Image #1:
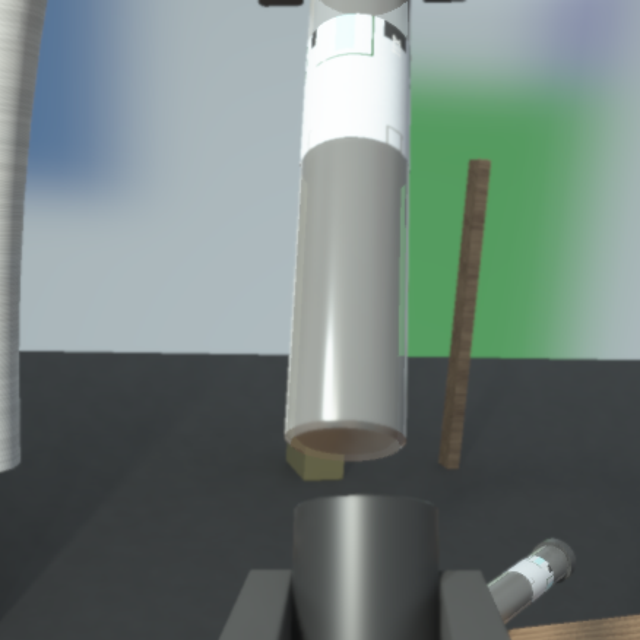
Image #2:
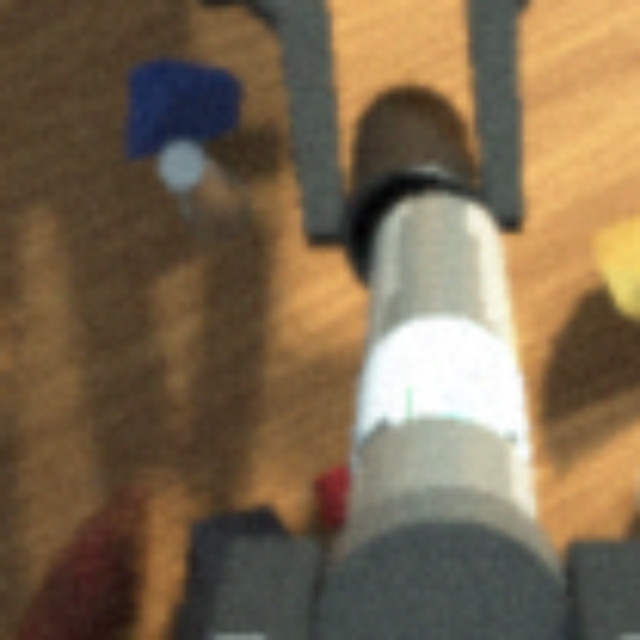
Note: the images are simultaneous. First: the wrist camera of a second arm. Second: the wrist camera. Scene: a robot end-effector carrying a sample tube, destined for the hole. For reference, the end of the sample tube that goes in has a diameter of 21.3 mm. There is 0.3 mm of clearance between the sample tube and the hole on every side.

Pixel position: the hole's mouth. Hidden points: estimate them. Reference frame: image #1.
[366, 509]
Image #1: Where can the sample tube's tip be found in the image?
[345, 445]
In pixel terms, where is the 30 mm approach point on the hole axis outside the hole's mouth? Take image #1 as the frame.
[367, 347]
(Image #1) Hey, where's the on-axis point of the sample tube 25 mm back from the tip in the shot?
[350, 316]
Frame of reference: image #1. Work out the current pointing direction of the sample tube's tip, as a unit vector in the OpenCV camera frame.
[-0.02, 0.95, -0.31]
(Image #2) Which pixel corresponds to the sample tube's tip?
[437, 256]
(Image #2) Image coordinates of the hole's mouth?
[414, 239]
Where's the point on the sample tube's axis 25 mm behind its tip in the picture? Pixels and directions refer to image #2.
[438, 311]
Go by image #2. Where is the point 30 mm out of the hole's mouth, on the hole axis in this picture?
[416, 295]
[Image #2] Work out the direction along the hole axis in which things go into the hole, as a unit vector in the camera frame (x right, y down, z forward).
[-0.03, -0.49, 0.87]
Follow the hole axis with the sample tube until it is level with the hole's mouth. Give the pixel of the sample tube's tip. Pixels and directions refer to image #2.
[436, 236]
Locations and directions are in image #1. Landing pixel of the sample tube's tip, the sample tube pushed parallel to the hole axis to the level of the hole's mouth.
[344, 509]
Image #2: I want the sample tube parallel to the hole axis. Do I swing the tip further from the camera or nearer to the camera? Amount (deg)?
2° further
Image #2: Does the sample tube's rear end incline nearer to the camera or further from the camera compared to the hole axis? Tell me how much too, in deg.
2° further
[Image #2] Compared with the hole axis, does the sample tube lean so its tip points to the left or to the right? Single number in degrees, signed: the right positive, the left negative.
1
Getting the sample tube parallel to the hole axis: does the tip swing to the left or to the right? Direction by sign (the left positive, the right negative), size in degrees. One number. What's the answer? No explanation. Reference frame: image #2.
1
